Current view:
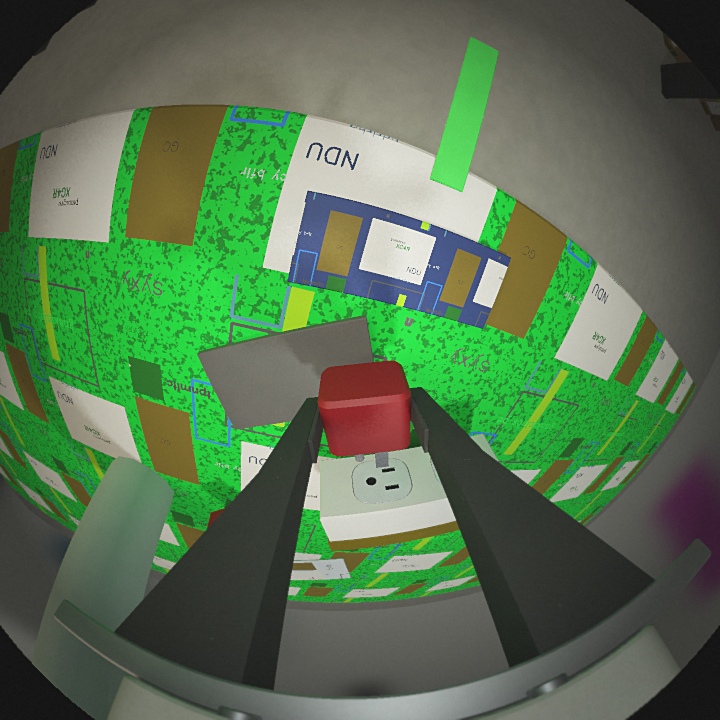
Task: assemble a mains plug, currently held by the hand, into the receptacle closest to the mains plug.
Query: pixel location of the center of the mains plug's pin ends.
(371, 458)
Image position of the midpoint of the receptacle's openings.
(381, 479)
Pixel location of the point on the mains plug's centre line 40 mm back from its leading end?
(364, 397)
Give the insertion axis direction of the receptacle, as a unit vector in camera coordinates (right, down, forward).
[0.09, 0.86, 0.50]
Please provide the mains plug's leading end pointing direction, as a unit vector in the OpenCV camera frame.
[0.10, 0.86, 0.50]
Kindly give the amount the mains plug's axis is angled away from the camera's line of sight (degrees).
40°
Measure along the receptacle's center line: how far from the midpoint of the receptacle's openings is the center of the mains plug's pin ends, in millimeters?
22.6 mm
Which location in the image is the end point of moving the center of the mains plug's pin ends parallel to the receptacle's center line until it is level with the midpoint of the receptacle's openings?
(373, 482)
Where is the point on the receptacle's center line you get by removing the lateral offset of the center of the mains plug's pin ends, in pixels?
(379, 455)
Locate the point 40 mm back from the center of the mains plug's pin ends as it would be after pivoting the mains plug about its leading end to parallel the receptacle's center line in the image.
(365, 397)
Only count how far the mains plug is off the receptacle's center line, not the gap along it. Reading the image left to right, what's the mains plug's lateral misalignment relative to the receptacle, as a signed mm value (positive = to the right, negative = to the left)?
-4.6 mm
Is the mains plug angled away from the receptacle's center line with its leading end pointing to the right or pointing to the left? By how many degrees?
0°
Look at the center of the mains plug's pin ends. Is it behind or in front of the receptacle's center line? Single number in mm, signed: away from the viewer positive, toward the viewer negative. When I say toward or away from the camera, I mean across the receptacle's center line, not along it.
-1.5
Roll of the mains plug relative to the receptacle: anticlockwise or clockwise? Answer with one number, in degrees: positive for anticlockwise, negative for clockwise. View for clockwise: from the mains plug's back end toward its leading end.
-3
